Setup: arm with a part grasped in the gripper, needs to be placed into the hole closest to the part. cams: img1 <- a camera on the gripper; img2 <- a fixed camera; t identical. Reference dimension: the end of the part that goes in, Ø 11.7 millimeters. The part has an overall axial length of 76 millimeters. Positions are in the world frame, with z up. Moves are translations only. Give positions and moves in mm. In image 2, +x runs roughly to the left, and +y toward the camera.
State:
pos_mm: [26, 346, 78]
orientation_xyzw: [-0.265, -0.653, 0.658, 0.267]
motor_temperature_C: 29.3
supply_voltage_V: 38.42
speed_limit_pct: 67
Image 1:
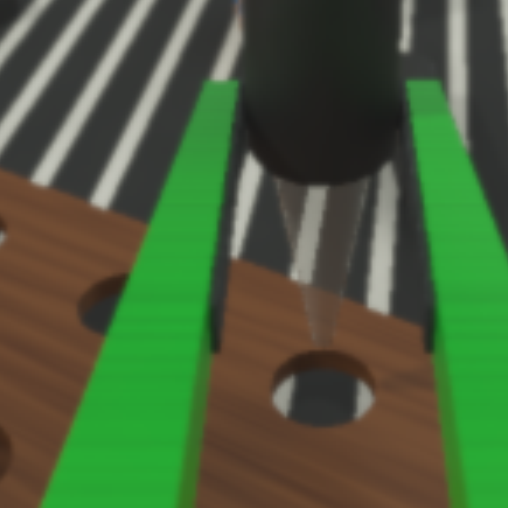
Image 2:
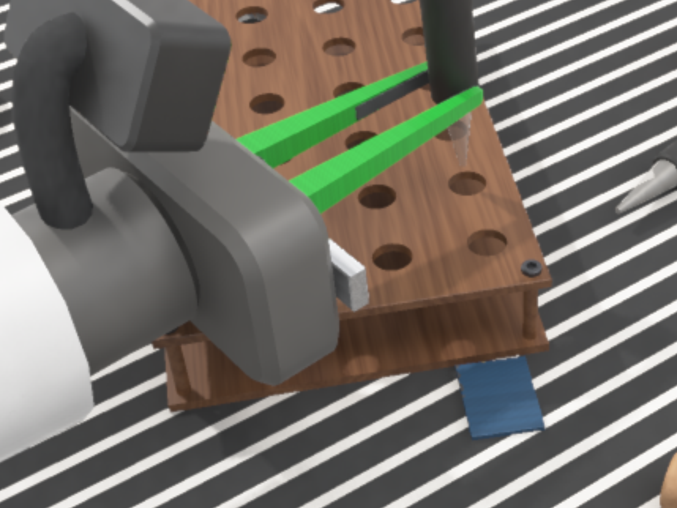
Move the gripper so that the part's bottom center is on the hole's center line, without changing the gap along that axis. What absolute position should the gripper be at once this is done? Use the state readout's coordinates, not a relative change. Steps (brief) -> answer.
Now at [26, 346, 78]
Move by [-1, -1, 0]
x: 26 - 1 = 25
y: 346 - 1 = 345
z: 78 + 0 = 78
Final answer: [25, 345, 78]
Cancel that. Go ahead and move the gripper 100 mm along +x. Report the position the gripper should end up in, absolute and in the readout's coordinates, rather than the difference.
[126, 346, 78]
